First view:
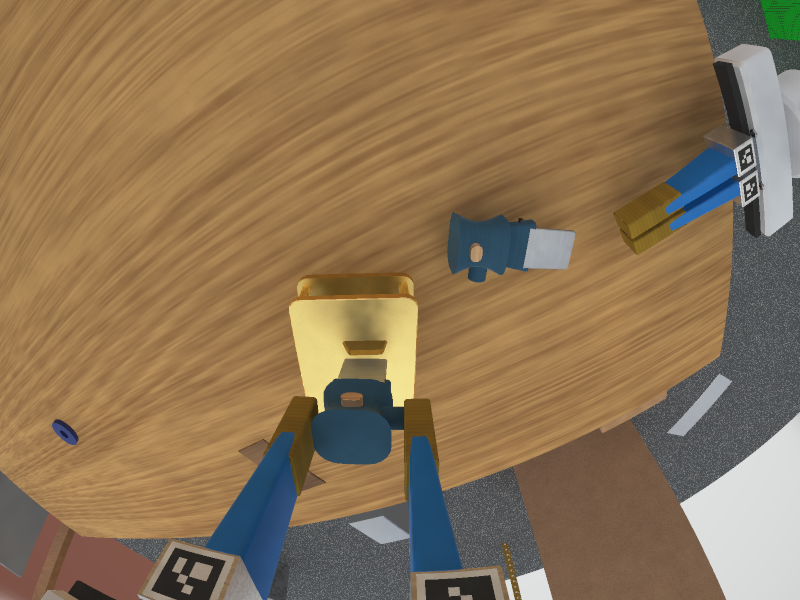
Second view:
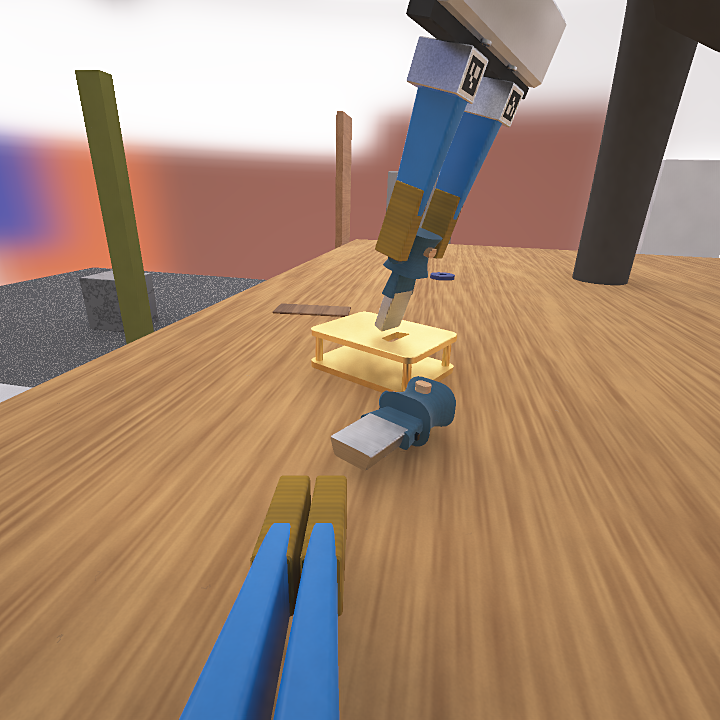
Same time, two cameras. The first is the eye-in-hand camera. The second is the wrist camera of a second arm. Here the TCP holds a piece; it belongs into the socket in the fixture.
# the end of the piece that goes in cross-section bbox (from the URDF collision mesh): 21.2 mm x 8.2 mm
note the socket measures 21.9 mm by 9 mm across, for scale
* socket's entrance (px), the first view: [365, 348]

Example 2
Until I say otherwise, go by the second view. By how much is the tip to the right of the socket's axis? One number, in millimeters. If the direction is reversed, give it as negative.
-6

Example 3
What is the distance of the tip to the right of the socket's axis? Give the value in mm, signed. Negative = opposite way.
-6

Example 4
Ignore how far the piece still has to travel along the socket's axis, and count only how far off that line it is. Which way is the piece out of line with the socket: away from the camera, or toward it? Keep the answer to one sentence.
It is out of line away from the camera.
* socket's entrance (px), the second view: [394, 336]
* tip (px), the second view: [386, 326]
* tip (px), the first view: [366, 365]

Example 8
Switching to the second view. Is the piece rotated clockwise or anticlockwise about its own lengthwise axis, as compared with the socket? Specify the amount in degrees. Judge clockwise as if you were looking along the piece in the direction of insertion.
0.0°
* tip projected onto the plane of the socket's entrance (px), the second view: [385, 334]
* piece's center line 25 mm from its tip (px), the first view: [361, 389]

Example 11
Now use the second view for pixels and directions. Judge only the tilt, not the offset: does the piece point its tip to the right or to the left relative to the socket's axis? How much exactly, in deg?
15.2° left

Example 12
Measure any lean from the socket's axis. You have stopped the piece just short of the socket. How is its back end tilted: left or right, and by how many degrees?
Right, 15.2°
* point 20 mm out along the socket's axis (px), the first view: [364, 375]
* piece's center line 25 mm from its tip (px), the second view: [398, 289]
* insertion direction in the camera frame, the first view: [-0.06, -0.50, 0.86]
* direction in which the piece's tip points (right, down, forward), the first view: [0.00, -0.25, 0.97]
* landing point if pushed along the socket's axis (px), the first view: [366, 359]

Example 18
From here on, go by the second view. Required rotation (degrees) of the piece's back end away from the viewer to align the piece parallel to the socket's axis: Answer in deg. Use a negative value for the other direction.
5.8
